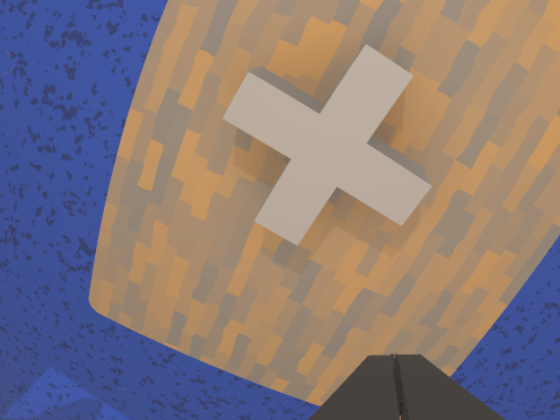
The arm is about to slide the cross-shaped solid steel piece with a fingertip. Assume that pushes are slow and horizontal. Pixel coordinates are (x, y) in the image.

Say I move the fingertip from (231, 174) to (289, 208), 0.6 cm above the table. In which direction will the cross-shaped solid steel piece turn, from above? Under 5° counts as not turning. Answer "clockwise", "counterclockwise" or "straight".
counterclockwise
